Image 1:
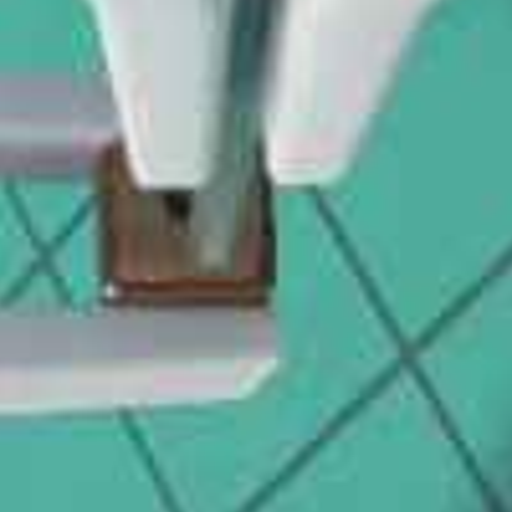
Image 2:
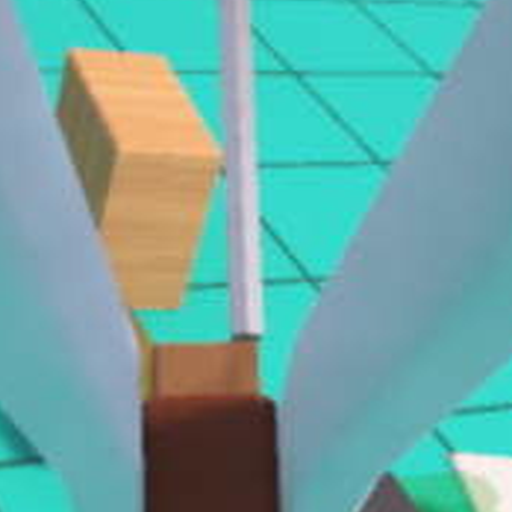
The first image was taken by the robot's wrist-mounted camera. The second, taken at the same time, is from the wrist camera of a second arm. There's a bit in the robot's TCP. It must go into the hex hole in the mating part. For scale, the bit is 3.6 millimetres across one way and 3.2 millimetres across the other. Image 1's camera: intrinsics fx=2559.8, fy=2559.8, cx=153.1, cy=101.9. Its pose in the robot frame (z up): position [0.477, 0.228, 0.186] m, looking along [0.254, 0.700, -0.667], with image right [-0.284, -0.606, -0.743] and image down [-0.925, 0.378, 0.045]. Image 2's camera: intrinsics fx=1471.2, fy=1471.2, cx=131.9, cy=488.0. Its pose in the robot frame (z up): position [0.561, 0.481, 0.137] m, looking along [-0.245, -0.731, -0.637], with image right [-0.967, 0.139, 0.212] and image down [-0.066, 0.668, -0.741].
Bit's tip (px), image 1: [212, 247]
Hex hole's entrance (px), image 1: [187, 196]
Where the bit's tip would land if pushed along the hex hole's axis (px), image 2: [247, 360]
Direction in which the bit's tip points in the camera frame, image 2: [0.02, 0.98, -0.18]
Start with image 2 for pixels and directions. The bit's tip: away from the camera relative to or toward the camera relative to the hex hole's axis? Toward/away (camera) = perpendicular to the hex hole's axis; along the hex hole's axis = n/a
Away
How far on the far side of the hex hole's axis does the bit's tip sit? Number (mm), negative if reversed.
1.9
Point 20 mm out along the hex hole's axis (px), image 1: [194, 115]
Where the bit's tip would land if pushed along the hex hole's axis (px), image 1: [211, 254]
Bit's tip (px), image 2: [247, 339]
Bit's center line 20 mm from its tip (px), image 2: [239, 153]
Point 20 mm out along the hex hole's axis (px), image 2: [196, 168]
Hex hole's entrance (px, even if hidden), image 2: [203, 357]
